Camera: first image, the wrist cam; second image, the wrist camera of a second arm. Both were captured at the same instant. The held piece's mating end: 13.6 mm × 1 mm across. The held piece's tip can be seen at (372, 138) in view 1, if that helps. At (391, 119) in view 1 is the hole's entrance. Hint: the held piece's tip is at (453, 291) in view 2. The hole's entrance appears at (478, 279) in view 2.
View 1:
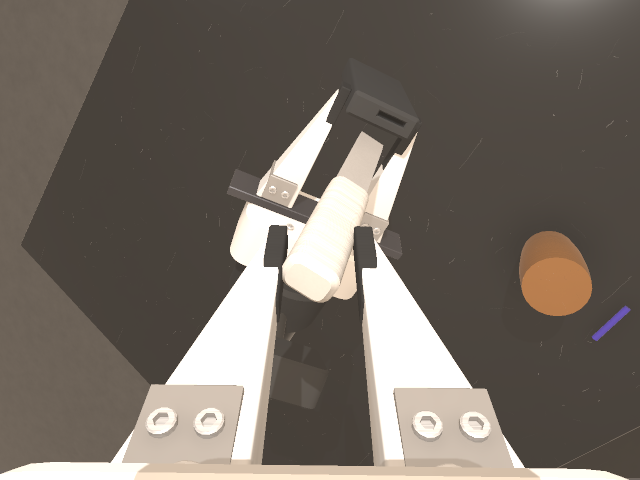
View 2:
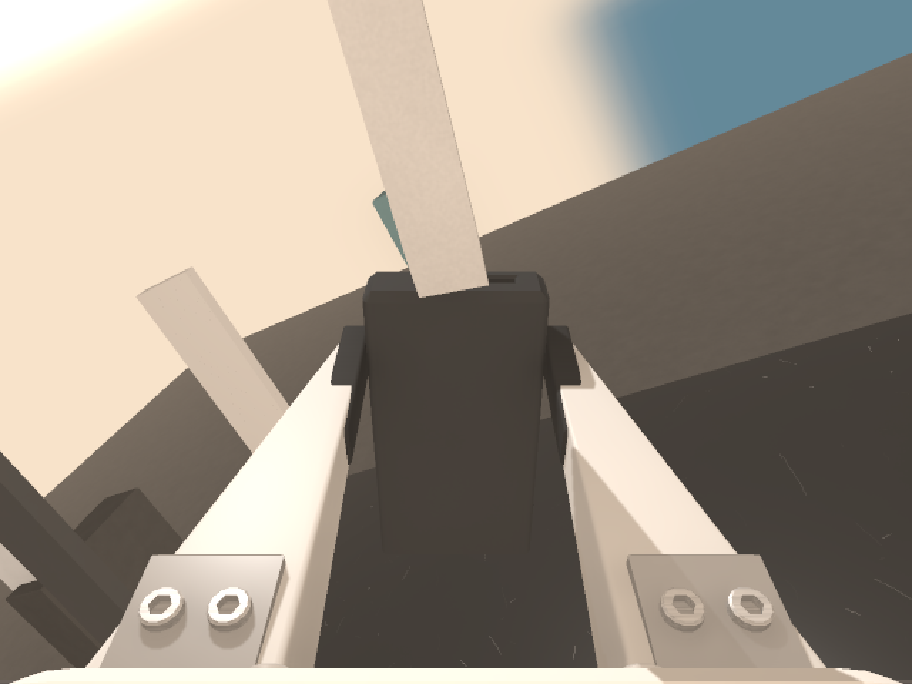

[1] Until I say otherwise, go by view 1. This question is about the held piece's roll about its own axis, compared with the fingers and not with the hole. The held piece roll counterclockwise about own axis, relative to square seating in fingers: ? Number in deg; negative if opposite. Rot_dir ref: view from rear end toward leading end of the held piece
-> -30
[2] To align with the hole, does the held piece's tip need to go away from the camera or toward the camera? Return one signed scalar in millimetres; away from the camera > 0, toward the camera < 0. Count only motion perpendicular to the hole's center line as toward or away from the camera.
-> -5.2
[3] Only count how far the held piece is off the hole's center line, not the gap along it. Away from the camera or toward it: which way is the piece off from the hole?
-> away
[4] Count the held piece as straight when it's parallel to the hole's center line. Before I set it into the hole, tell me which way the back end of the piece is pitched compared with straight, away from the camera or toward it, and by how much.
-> Toward the camera by 9°
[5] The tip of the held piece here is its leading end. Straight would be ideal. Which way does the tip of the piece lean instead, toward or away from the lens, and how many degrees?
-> Away from the lens, 9°
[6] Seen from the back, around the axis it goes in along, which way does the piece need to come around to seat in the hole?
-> Counterclockwise
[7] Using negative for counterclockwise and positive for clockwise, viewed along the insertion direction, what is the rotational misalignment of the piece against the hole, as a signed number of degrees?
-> +5°
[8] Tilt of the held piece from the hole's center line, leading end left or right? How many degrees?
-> right, 10°
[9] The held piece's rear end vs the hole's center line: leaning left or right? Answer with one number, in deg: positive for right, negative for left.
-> -10
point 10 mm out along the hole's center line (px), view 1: (394, 126)
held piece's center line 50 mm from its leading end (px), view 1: (356, 173)
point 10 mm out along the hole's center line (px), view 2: (478, 232)
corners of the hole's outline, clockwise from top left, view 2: (440, 276), (515, 276), (516, 281), (440, 281)
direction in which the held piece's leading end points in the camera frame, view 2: [0.24, 0.84, 0.49]
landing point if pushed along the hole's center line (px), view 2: (453, 305)
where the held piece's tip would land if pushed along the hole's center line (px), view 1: (371, 136)
